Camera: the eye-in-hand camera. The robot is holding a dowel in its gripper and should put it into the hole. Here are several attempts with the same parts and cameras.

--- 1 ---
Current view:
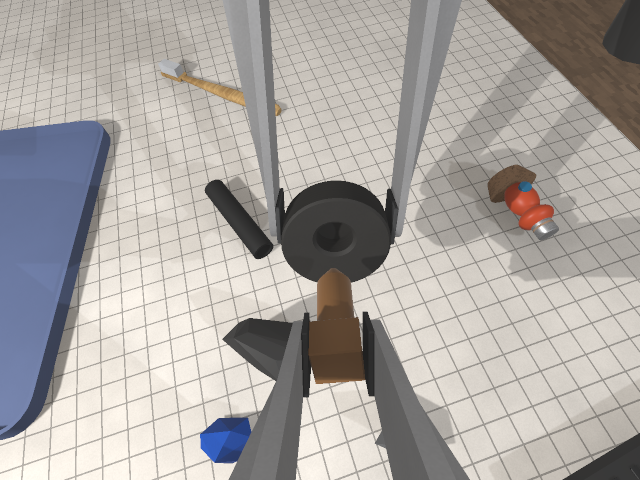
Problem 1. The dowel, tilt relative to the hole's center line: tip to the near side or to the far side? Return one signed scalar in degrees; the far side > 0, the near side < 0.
0.0
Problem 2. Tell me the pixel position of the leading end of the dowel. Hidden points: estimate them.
(333, 271)
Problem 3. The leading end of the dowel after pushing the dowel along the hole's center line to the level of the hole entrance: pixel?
(332, 251)
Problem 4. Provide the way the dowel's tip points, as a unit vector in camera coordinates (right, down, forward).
[0.00, -0.61, 0.79]

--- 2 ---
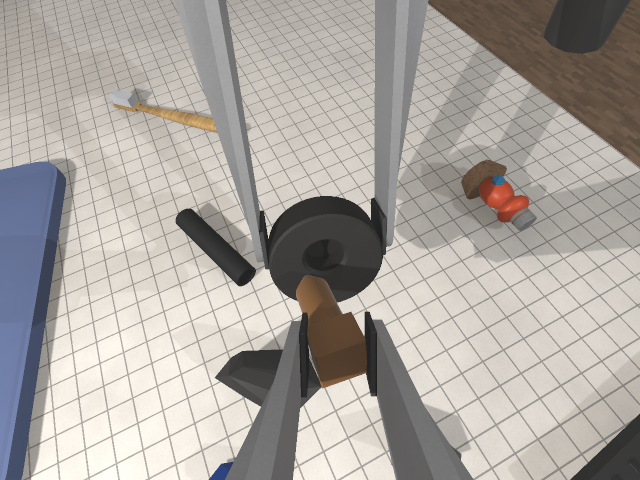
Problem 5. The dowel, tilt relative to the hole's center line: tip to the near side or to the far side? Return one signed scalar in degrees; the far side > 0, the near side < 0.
1.2
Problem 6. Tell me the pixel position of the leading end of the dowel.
(307, 278)
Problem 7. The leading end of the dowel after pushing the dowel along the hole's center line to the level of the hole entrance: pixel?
(306, 274)
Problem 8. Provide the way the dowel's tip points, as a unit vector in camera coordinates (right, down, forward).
[-0.28, -0.52, 0.81]

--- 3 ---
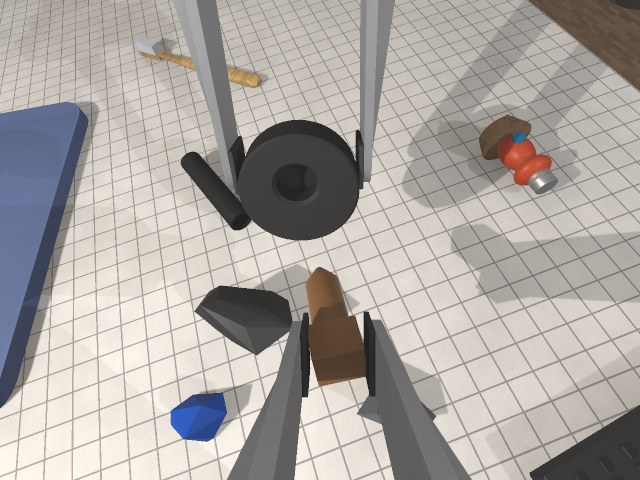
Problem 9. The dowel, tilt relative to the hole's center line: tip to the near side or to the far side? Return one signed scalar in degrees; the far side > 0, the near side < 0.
-1.1
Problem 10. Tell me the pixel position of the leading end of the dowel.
(319, 270)
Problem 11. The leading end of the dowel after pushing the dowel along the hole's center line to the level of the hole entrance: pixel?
(319, 248)
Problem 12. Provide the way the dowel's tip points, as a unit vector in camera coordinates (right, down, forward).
[-0.15, -0.62, 0.77]

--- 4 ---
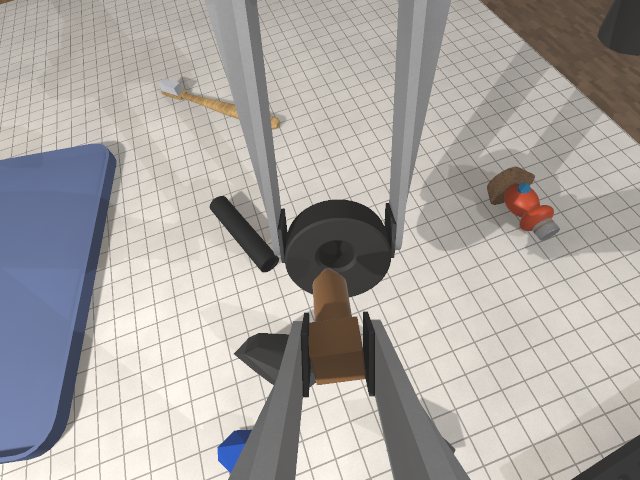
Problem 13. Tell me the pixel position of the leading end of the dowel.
(327, 271)
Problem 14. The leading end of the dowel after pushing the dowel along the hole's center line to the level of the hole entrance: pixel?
(327, 251)
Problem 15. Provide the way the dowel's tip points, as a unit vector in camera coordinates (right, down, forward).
[-0.06, -0.61, 0.79]

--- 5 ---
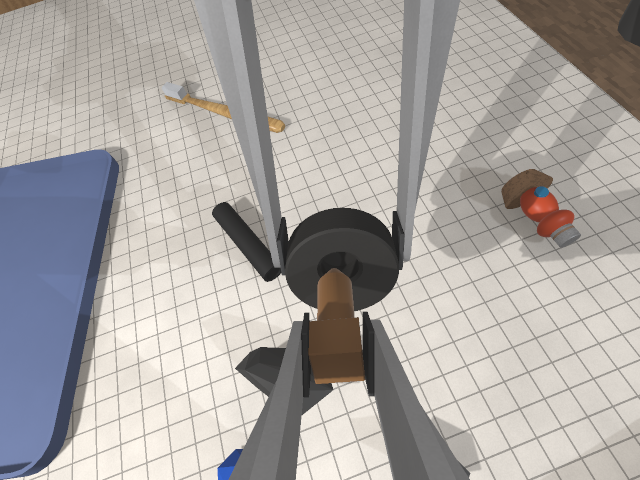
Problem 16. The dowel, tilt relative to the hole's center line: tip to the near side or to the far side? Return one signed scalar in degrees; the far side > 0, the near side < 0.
0.1
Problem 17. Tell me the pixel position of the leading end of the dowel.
(334, 271)
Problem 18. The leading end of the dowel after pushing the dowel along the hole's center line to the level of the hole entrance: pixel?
(334, 269)
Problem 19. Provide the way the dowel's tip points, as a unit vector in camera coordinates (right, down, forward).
[0.01, -0.61, 0.80]

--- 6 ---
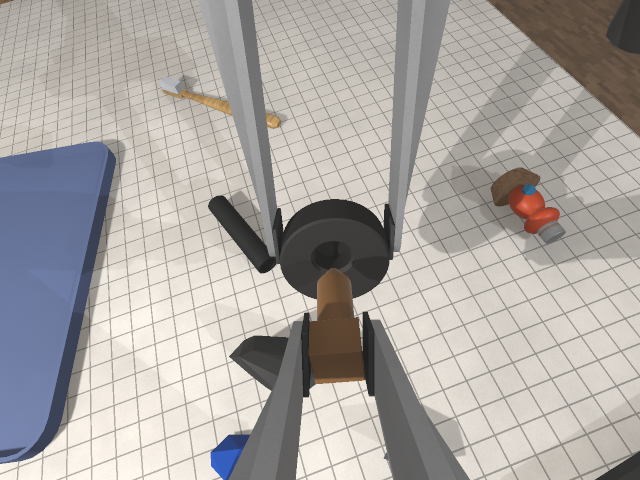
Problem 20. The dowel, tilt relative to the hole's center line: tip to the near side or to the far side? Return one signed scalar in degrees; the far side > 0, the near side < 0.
0.0
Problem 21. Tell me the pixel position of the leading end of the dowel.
(333, 271)
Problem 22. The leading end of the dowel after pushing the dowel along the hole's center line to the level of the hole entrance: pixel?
(332, 258)
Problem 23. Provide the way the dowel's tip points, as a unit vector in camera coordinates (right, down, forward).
[0.00, -0.61, 0.79]

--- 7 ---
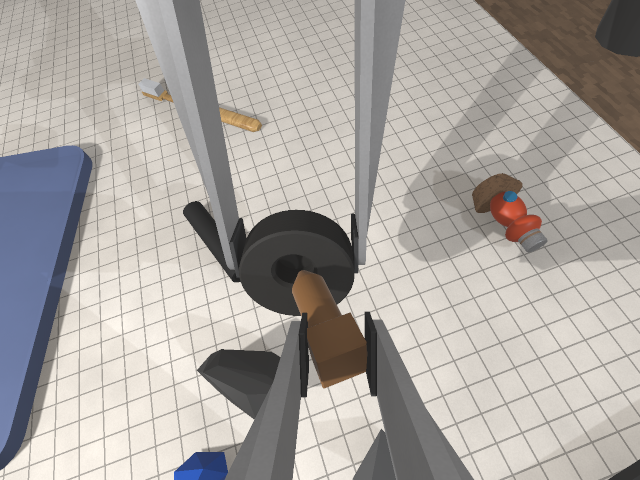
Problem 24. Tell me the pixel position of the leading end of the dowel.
(302, 273)
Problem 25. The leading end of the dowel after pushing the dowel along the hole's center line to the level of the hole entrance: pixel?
(302, 272)
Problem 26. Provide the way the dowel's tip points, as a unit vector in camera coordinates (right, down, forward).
[-0.33, -0.59, 0.74]
